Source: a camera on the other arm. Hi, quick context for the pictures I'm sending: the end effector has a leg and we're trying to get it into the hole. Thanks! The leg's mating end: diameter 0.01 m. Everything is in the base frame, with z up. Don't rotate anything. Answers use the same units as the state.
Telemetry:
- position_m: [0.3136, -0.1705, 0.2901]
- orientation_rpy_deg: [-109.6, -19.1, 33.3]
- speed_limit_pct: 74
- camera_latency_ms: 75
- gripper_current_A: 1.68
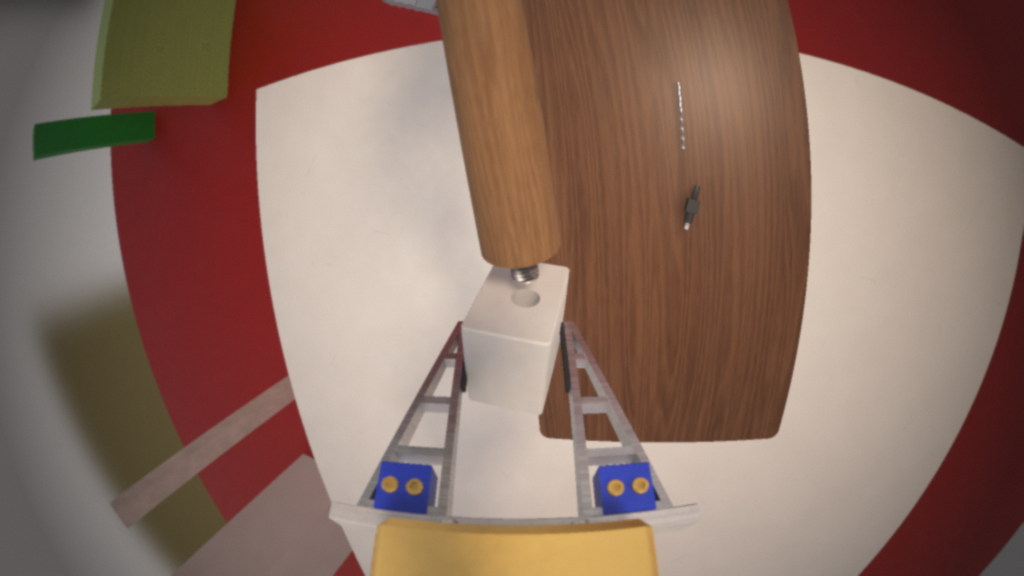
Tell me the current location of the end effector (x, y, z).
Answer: [0.3136, -0.1705, 0.2901]

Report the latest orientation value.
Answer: [-109.6, -19.1, 33.3]

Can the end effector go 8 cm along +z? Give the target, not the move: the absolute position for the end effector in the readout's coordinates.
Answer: [0.3136, -0.1705, 0.3701]
